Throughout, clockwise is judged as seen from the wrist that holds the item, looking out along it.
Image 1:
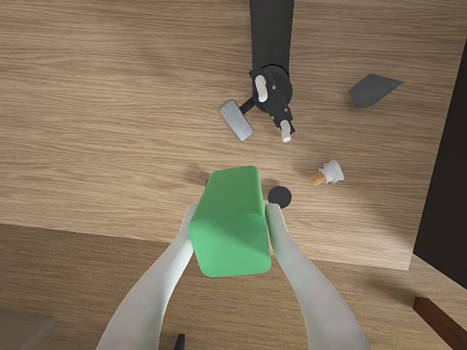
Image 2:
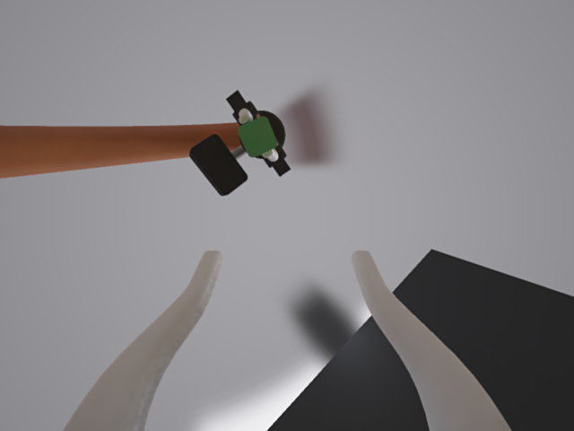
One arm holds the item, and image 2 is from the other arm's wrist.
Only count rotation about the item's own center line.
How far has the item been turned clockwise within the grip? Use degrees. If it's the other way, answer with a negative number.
-11
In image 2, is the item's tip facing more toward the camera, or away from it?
toward
